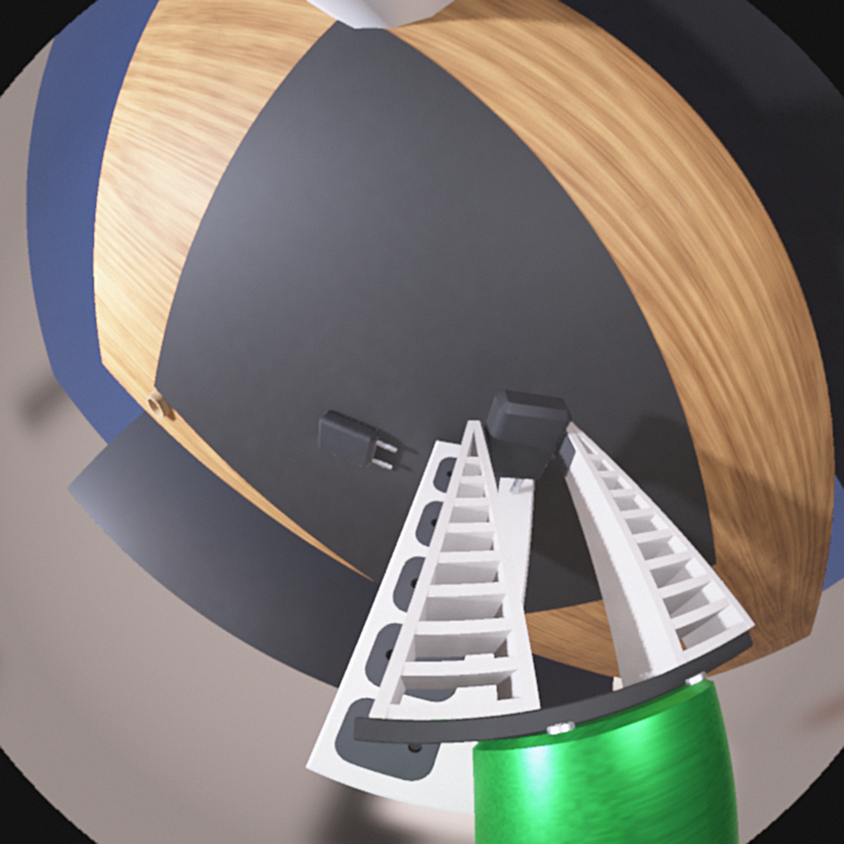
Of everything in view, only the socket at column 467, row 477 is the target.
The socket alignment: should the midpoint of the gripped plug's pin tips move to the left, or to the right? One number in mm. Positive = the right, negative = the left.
-15.9
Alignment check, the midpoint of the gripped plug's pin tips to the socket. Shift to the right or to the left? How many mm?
left, 15.9 mm
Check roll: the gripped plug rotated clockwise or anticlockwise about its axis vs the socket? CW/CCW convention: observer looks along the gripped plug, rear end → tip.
anticlockwise
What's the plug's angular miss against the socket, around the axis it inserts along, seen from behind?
16 degrees counterclockwise
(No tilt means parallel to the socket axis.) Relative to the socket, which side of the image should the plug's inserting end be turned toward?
Right
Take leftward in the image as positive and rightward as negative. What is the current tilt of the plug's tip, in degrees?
9°
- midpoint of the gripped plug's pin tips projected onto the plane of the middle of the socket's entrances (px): x=493, y=499
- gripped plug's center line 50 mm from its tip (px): x=530, y=415
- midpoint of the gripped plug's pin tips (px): x=495, y=491
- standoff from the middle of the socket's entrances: 6.6 mm
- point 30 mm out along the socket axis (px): x=473, y=435
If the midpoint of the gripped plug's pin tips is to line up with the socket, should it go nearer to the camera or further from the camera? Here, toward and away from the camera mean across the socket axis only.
further
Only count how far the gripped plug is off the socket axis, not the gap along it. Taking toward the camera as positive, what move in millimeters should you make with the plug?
-12.3 mm
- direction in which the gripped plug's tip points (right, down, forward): [-0.14, 0.75, 0.65]
